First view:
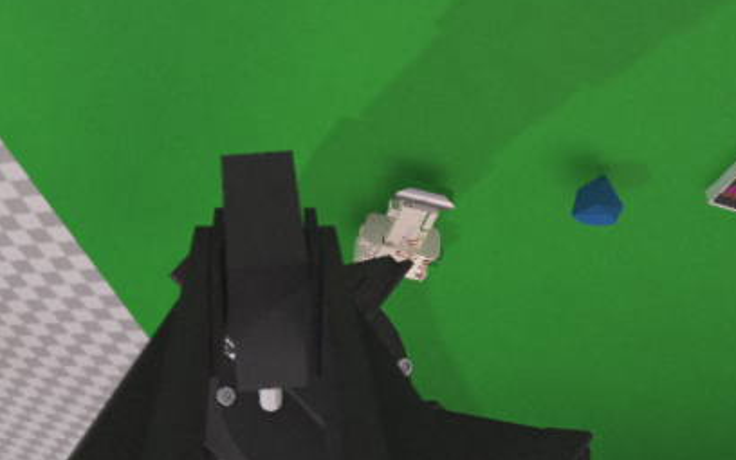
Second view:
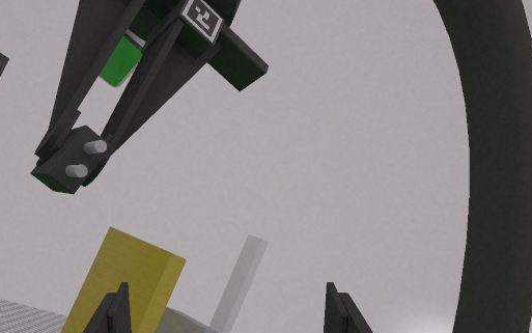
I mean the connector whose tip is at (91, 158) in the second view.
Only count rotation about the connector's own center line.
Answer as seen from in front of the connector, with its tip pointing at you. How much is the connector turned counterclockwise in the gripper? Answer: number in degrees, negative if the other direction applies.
-4
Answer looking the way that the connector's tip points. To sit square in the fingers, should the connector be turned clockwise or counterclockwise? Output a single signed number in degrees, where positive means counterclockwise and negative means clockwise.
-4
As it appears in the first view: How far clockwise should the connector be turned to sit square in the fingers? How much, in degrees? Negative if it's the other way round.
4
